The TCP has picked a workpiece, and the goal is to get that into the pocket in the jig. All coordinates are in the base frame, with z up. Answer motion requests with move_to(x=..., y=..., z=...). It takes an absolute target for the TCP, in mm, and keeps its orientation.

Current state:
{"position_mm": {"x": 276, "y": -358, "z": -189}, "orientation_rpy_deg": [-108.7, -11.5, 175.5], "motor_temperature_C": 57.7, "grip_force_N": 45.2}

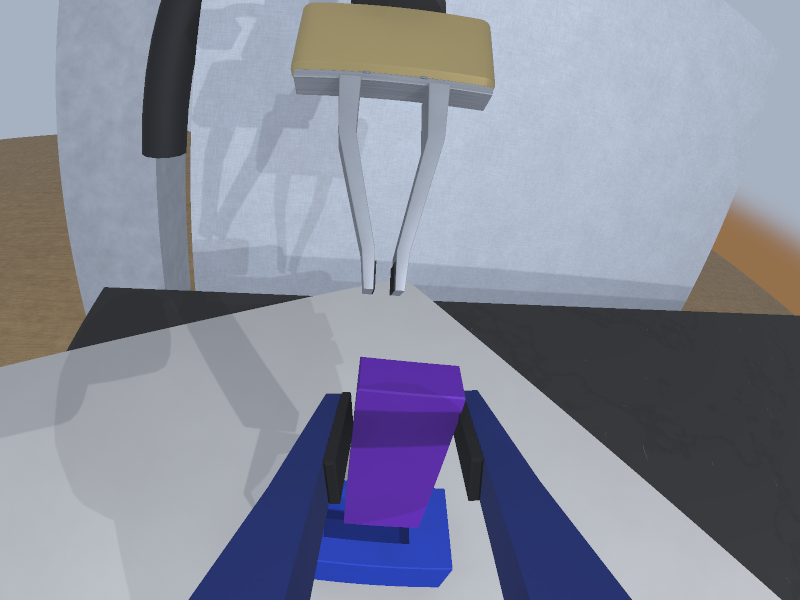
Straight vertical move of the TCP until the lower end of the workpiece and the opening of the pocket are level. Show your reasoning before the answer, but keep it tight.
Now at {"x": 276, "y": -358, "z": -189}
Move by {"x": 0, "y": 0, "z": -14}
x: 276 + 0 = 276
y: -358 + 0 = -358
z: -189 - 14 = -203
Answer: move_to(x=276, y=-358, z=-203)

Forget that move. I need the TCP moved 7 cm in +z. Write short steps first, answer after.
Now at {"x": 276, "y": -358, "z": -189}
Move by {"x": 0, "y": 0, "z": 70}
x: 276 + 0 = 276
y: -358 + 0 = -358
z: -189 + 70 = -119
Answer: move_to(x=276, y=-358, z=-119)
